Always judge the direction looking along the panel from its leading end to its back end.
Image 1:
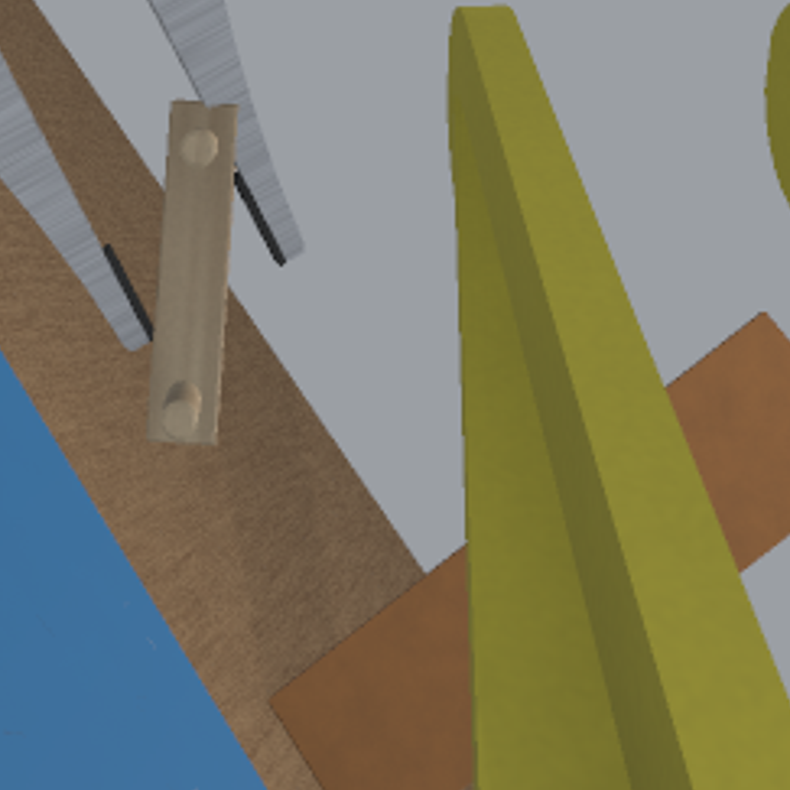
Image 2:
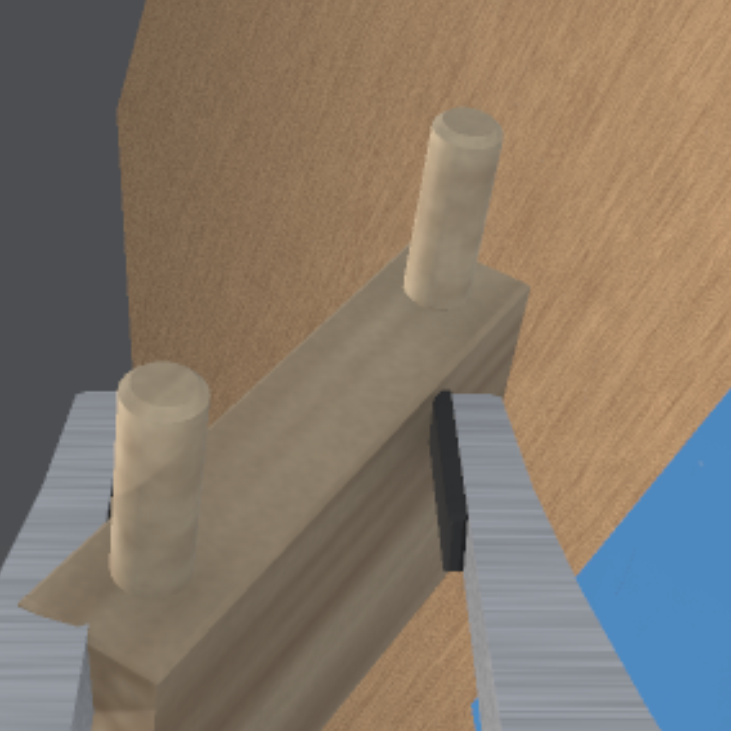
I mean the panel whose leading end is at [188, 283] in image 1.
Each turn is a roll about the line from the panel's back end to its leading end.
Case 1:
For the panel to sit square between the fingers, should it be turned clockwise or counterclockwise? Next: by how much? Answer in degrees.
counterclockwise, 32°

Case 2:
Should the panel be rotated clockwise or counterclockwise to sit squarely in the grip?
counterclockwise
